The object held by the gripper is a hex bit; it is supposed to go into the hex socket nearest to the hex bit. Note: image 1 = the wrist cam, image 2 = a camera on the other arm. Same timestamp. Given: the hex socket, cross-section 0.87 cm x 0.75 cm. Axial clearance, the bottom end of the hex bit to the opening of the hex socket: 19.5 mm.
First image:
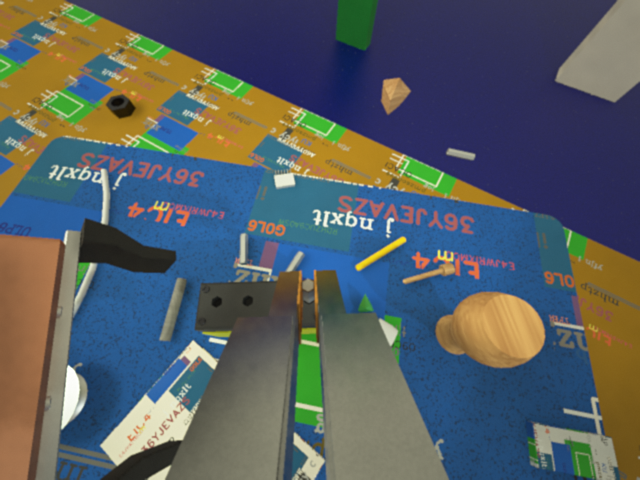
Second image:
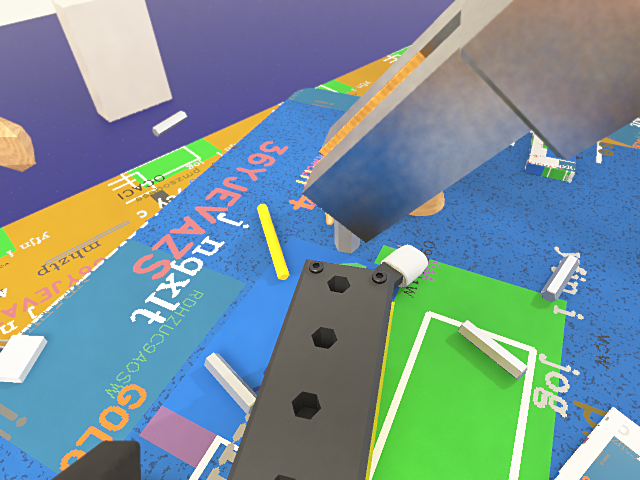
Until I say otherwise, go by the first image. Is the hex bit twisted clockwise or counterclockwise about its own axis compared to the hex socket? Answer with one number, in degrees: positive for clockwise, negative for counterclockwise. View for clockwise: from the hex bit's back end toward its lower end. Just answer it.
0
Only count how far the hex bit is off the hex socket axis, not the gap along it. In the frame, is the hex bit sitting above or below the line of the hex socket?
Below
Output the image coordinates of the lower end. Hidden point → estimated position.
[309, 297]
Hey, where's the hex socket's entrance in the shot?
[309, 298]
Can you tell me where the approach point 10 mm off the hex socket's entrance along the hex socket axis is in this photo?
[308, 296]
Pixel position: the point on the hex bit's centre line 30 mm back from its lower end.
[308, 286]
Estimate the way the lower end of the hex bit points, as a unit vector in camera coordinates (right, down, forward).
[-0.02, 0.40, 0.92]
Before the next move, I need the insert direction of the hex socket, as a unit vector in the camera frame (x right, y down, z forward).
[-0.02, 0.40, 0.92]
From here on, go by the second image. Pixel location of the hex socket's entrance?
[338, 284]
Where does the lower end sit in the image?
[346, 245]
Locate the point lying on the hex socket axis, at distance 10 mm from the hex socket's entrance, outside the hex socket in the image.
[338, 265]
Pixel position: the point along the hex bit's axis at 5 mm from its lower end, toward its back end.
[347, 234]
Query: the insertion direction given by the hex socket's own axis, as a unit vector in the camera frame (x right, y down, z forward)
[0.03, 0.72, 0.69]
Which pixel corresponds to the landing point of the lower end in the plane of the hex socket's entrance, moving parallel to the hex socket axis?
[346, 284]
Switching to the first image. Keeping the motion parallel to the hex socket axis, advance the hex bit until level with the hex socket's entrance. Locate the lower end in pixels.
[309, 302]
